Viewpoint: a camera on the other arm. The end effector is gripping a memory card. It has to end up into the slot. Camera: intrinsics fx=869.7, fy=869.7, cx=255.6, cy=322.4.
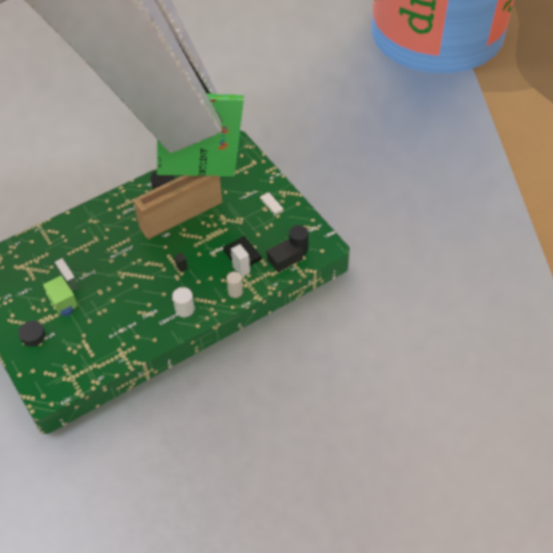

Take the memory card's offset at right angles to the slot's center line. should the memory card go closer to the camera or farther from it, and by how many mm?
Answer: closer to the camera, 2 mm
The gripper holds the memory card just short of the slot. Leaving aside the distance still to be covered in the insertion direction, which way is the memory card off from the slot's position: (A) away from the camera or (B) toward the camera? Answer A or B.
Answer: A
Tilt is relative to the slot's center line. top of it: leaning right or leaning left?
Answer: right
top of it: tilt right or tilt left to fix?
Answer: left
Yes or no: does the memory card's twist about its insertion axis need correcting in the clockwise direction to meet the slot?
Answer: No
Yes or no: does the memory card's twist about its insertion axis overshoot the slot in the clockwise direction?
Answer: Yes
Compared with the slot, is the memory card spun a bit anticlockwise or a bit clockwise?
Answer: clockwise
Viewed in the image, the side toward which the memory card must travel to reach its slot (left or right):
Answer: Left
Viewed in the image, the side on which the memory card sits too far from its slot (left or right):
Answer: Right
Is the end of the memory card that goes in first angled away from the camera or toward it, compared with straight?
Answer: away
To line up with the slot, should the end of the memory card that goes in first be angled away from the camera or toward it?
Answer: toward
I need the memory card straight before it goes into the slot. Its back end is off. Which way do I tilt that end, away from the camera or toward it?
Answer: Away from the camera.
